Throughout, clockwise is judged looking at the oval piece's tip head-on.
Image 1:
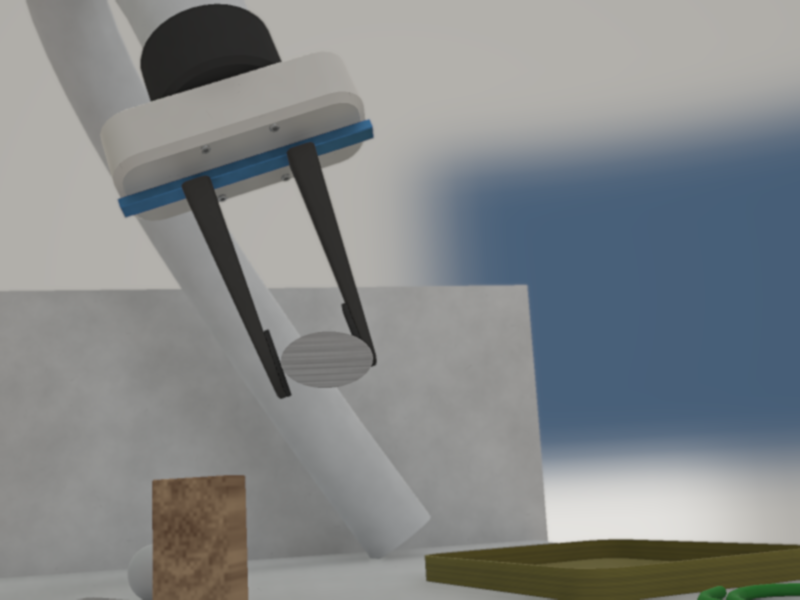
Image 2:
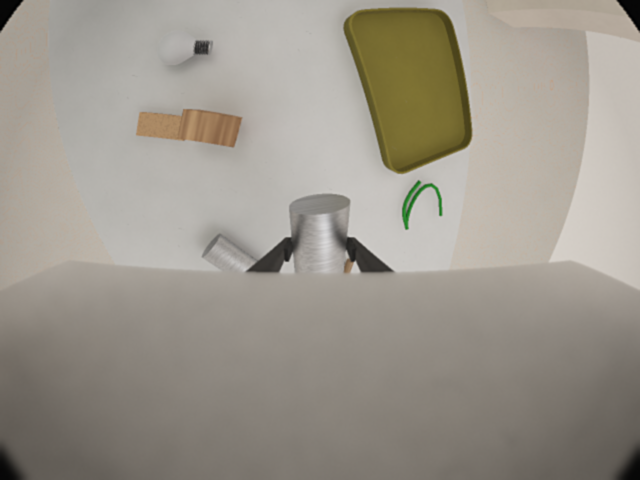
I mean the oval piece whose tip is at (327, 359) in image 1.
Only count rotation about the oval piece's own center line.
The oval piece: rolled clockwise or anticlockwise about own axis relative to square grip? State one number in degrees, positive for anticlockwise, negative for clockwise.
-17
